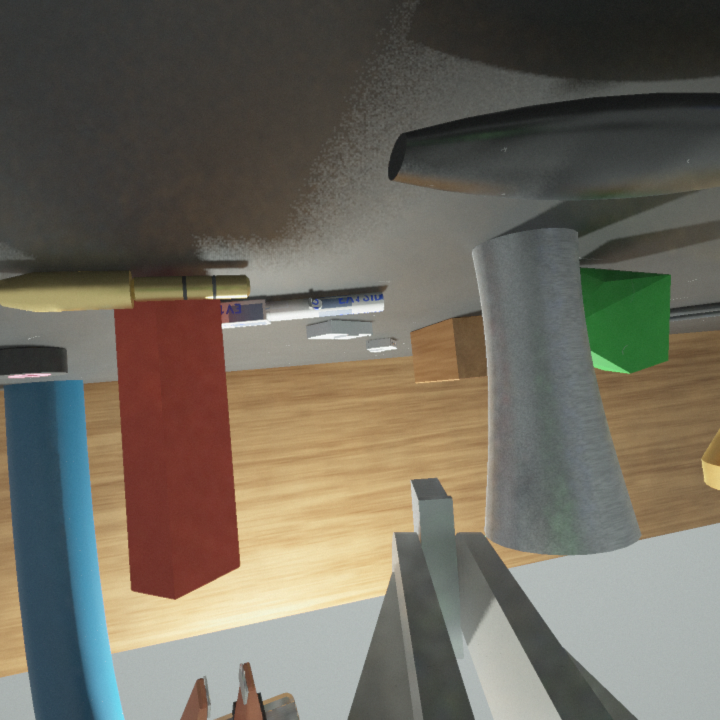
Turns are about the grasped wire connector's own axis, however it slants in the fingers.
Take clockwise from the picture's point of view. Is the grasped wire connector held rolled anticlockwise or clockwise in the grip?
Anticlockwise
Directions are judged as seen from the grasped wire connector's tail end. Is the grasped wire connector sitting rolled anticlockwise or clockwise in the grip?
Anticlockwise
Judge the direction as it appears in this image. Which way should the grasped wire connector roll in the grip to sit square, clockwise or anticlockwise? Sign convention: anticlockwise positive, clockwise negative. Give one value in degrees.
-4
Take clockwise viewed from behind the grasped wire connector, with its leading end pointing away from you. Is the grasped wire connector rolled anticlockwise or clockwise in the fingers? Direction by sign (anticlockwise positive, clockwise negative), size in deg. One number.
4
